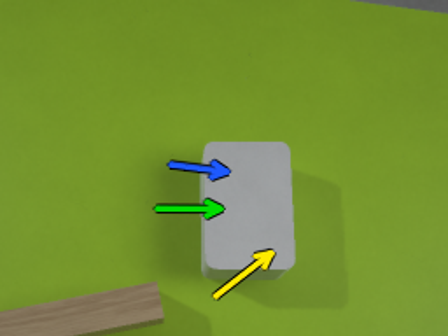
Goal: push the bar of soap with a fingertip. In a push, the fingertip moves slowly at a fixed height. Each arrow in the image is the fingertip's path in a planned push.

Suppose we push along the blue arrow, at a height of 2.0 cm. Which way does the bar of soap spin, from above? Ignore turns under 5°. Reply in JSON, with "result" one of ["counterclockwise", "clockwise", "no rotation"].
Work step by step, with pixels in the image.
The push goes from (171, 164) to (226, 171).
In the image, it goes mostly right.
The center of mass is at (244, 211). Projected to the push's height, it's at (247, 206).
The push's line passes above the center of mass.
Pushing right, above the center of mass, turns it clockwise.
Answer: {"result": "clockwise"}
